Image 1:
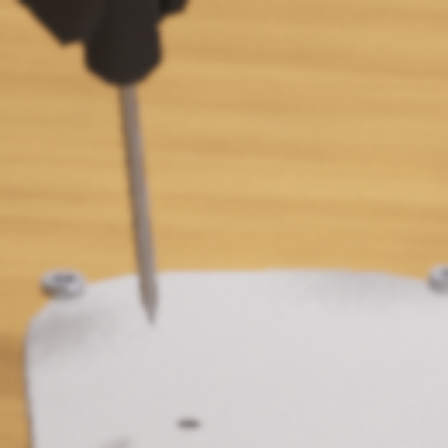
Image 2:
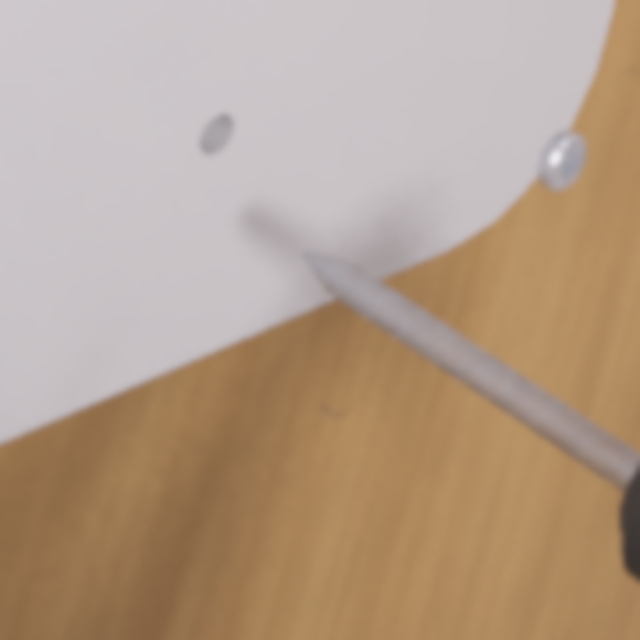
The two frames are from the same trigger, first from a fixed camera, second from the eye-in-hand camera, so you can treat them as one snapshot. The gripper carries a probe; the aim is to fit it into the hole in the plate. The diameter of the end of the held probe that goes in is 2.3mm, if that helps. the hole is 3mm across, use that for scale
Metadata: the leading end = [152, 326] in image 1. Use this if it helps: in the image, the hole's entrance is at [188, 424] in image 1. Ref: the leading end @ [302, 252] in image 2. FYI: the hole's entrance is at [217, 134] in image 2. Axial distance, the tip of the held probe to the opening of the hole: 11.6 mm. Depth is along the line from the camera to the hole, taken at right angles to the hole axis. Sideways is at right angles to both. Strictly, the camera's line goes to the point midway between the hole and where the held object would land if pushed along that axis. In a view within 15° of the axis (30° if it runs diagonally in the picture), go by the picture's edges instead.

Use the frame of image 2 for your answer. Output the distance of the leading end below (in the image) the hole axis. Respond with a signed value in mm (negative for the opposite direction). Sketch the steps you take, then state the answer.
Leading end at [302, 252], hole at [217, 134]
Gap along the axis ≈ 11.6 mm
Pushed straight in, it lands at [183, 196]
Its miss has a component of 71.0 px down in the image
Scale that way ≈ 15.21 px/mm
Offset = 71.0 / 15.21 = 4.7 mm
Final answer: 4.7
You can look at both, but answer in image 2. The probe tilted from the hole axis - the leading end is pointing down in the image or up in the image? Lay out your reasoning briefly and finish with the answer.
Leading end at [302, 252]
20 mm back along its center line: [518, 397]
If it were straight, that would be at [534, 360]
The difference has a component of 40.2 px down in the image
At about 17.41 px/mm, that's 40.2 / 17.41 = 2.3 mm
Its back end leans asin(2.3 / 20) = 7° that way, so its leading end points up in the image
Final answer: up
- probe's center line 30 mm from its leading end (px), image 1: [126, 83]
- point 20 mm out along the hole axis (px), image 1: [191, 266]
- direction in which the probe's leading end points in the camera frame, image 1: [0.08, 0.91, 0.40]
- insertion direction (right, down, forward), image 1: [-0.03, 0.90, 0.43]
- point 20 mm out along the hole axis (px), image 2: [428, 227]
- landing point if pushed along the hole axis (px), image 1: [151, 416]
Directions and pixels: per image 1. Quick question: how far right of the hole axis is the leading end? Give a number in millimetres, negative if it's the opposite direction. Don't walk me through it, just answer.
-4.3
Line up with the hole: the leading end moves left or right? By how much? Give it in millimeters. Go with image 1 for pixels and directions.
right, 4.3 mm
